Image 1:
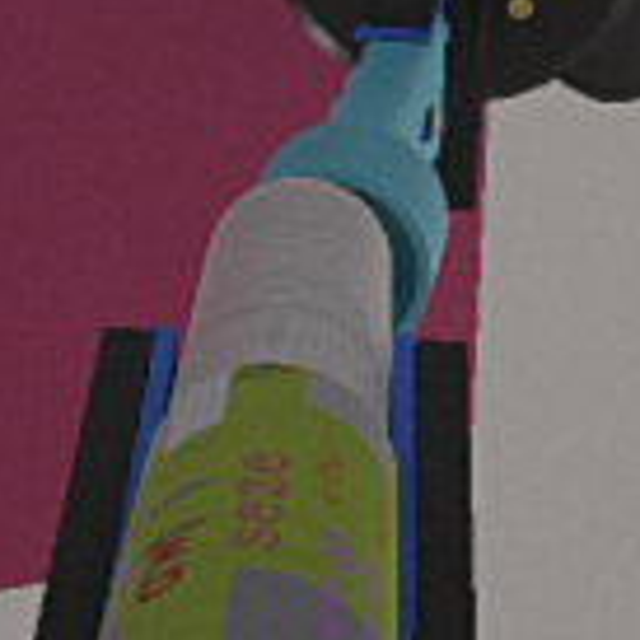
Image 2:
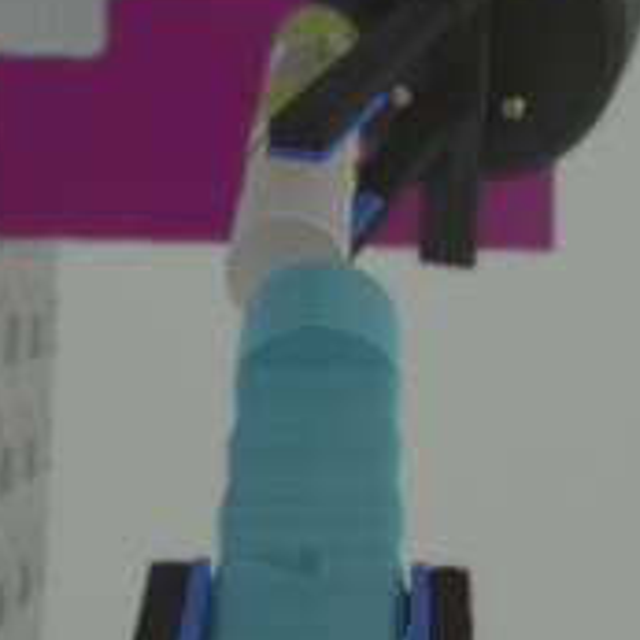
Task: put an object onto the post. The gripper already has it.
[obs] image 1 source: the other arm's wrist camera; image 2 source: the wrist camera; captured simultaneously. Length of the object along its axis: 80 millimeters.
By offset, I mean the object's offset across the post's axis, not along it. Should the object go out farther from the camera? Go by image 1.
No
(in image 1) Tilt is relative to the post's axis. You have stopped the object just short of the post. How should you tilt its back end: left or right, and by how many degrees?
Left, 7°
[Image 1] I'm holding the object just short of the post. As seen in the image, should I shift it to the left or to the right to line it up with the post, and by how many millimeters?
To the left, 2.9 mm
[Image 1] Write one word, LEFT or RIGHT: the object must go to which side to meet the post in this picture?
LEFT
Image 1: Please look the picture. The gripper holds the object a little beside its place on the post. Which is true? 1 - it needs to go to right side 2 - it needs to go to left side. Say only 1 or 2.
2
